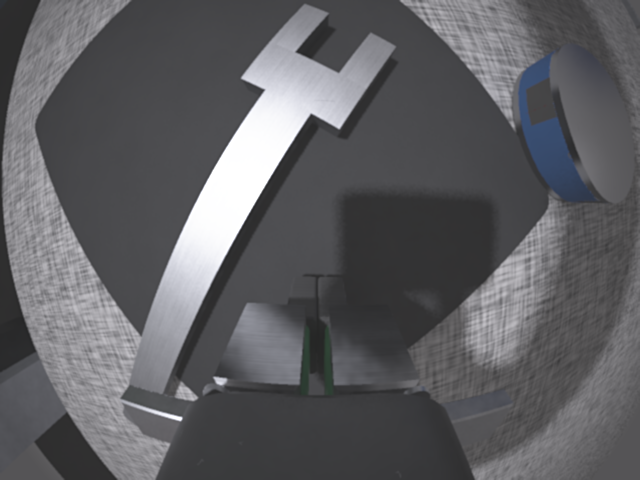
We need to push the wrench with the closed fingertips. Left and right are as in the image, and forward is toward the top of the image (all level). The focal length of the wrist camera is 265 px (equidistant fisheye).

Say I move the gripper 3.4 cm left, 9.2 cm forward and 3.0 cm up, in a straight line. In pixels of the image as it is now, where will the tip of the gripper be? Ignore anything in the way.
(212, 41)

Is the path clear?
Yes.
